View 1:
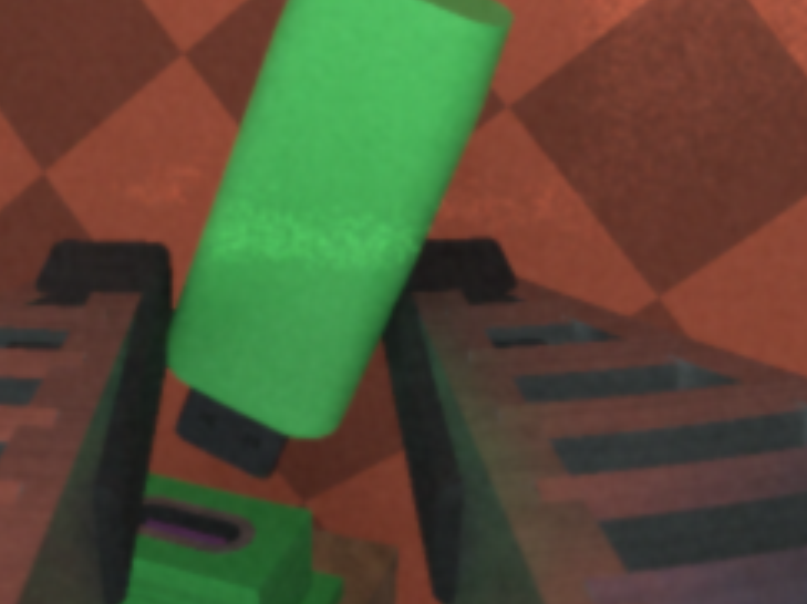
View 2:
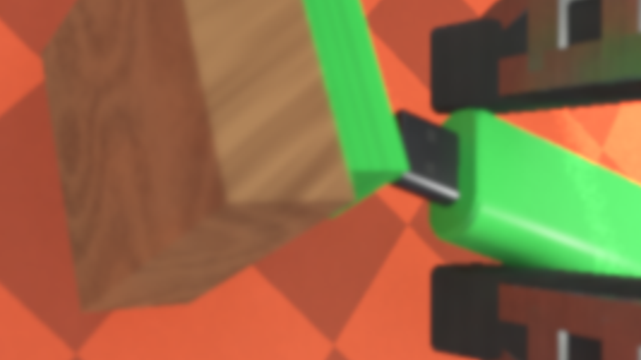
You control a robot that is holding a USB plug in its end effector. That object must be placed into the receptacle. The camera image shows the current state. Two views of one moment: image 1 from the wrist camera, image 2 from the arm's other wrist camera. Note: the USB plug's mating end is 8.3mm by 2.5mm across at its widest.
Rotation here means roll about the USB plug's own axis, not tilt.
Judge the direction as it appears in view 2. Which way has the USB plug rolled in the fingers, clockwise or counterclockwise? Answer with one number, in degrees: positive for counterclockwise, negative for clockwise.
22
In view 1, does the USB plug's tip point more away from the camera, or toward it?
Away
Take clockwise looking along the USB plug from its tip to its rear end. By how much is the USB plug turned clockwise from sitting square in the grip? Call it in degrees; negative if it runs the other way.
-22
